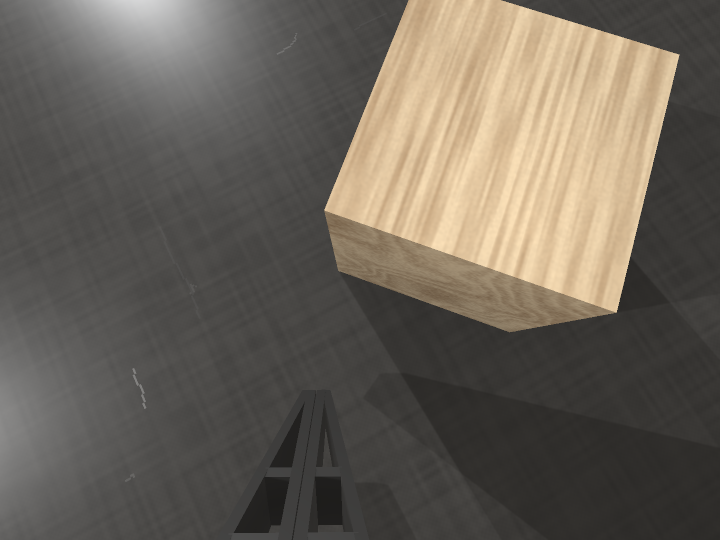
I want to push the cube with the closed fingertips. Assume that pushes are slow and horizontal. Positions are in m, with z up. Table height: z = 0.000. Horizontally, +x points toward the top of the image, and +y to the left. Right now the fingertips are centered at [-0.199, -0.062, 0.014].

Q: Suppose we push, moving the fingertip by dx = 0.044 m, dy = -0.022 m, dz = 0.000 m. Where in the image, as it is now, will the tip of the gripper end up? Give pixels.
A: [408, 224]

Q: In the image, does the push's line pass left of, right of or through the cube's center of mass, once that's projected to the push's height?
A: Left of it

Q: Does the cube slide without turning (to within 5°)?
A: No
